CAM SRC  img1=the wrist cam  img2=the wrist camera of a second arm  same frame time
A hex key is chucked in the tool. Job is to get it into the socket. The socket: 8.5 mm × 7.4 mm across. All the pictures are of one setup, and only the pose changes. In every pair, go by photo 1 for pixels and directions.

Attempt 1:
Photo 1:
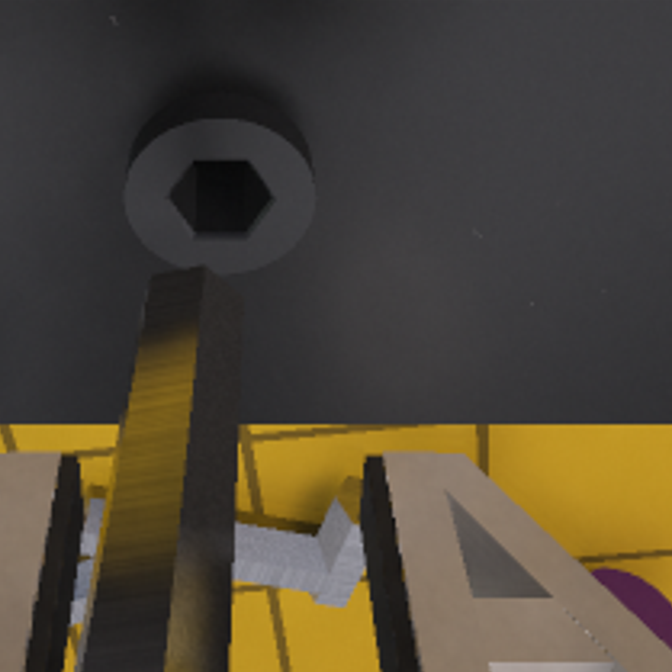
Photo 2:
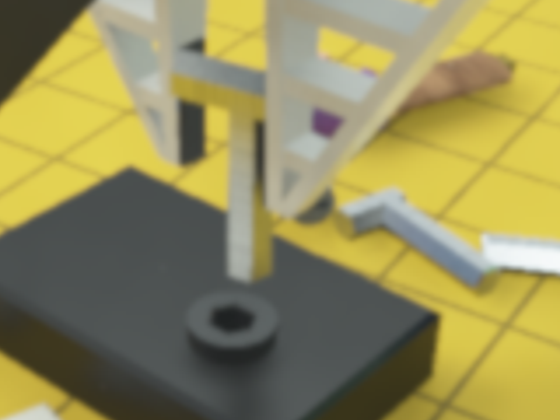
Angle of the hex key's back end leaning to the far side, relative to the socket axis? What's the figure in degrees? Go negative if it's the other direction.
-4
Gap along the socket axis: 10.4 mm

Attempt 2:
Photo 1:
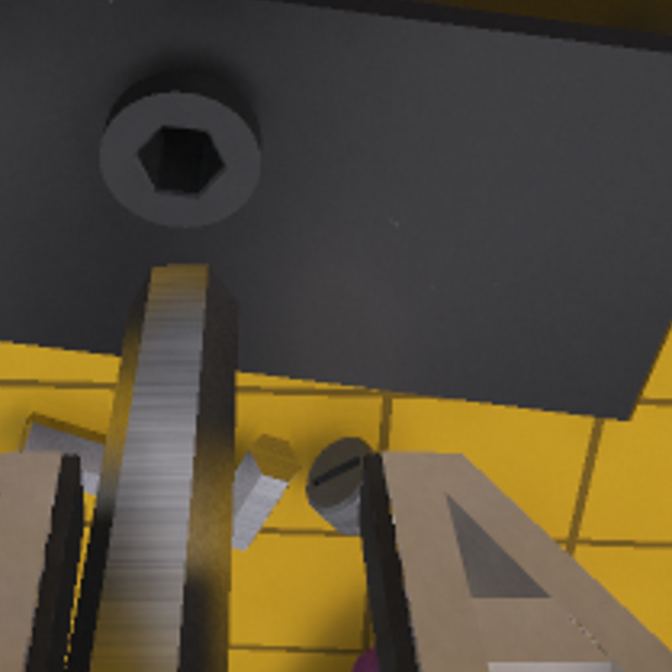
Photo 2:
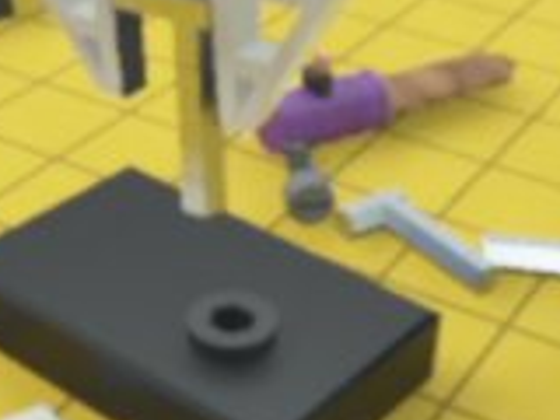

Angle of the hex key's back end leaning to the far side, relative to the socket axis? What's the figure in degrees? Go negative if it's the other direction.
-2
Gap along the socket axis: 24.1 mm

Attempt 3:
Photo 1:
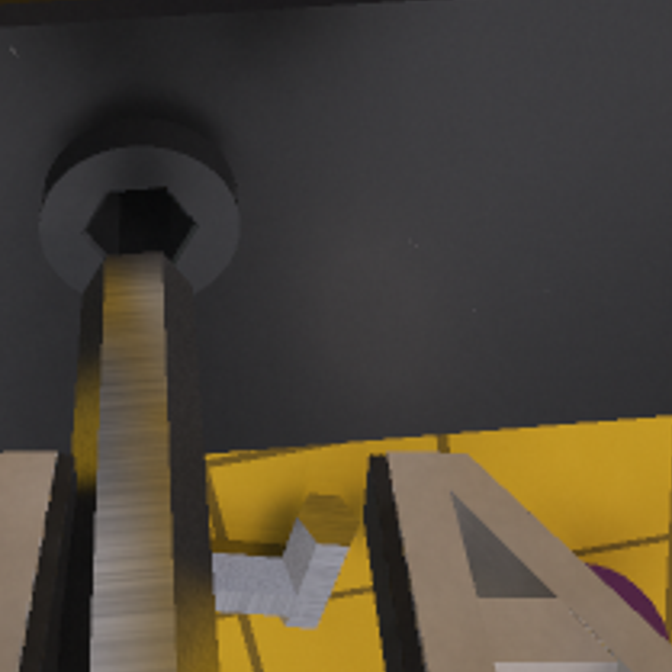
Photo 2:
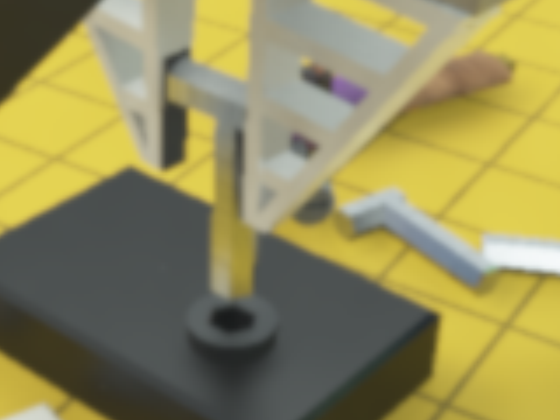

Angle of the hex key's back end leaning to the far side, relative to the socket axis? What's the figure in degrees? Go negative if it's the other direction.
2
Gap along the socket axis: 6.4 mm

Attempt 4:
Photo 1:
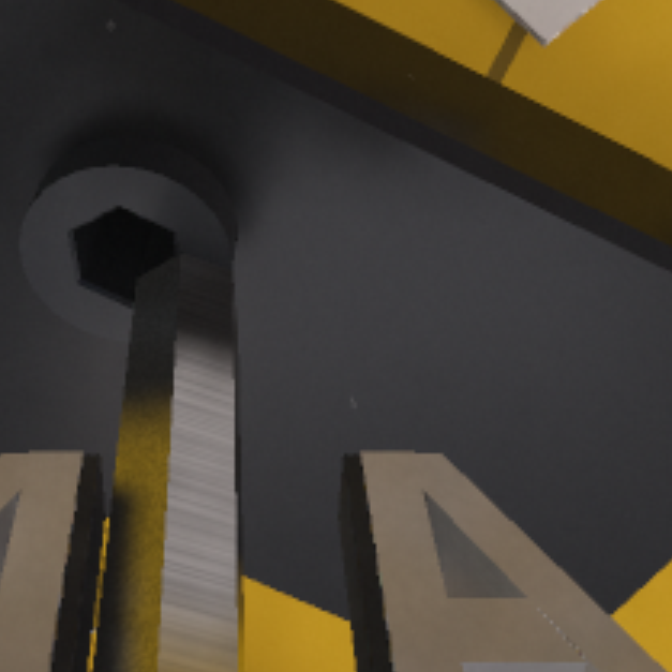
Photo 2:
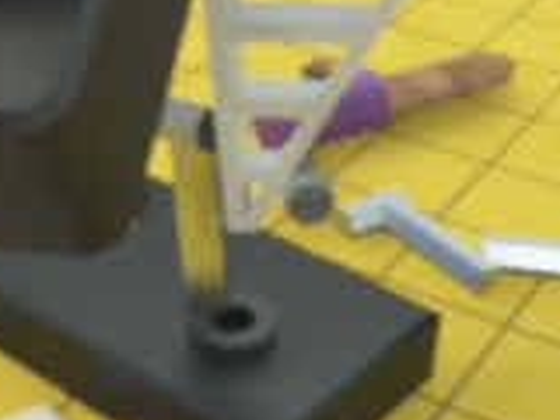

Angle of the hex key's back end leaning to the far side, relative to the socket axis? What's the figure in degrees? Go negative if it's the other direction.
1
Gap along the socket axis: 0.5 mm

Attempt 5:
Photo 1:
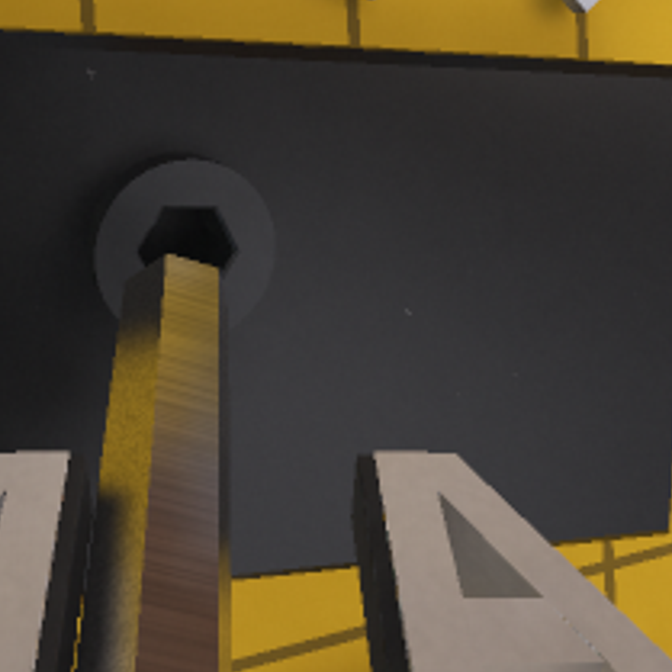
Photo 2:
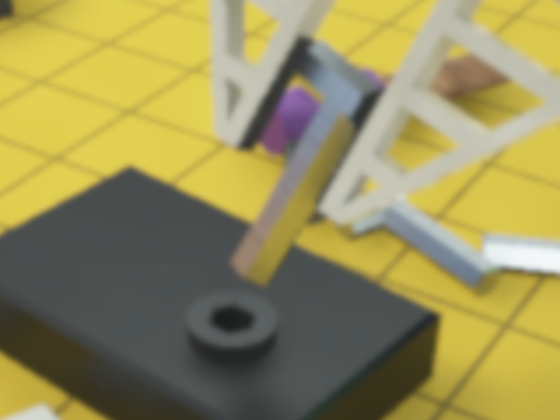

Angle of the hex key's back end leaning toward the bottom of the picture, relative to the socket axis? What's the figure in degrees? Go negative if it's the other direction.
25
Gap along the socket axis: 10.7 mm

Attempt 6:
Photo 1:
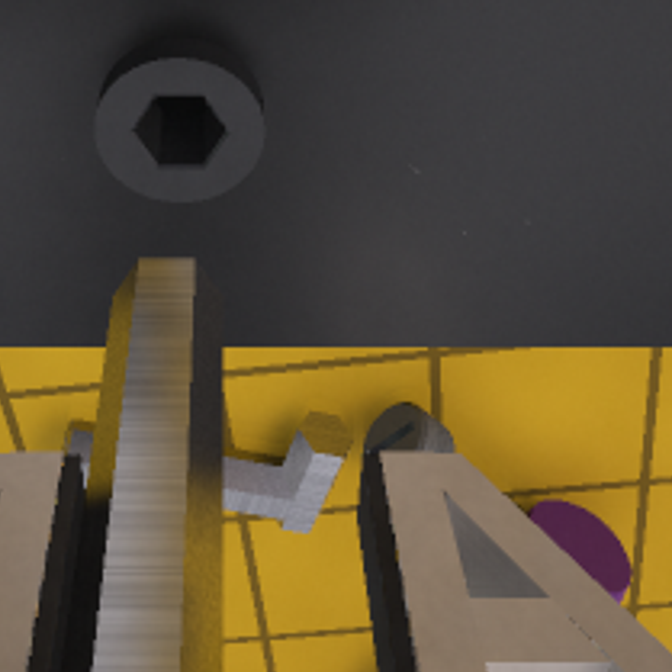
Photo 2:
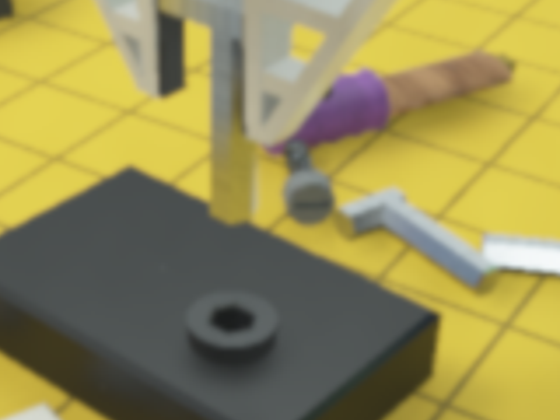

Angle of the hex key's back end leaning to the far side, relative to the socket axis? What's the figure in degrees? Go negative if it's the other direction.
0
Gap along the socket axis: 21.4 mm
